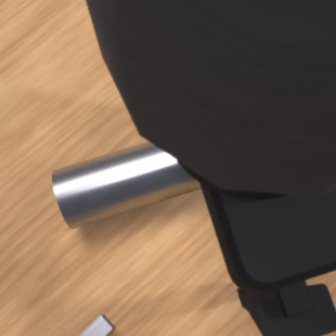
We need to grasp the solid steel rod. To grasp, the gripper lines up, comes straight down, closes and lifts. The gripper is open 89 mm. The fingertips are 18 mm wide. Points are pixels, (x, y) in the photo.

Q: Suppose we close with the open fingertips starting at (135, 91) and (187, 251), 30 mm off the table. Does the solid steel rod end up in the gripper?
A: No
